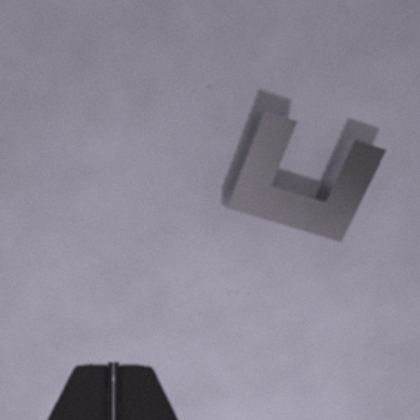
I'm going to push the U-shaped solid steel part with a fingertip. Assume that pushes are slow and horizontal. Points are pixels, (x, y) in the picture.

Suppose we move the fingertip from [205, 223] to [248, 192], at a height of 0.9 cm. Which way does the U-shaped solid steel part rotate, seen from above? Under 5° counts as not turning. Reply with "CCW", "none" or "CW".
CW
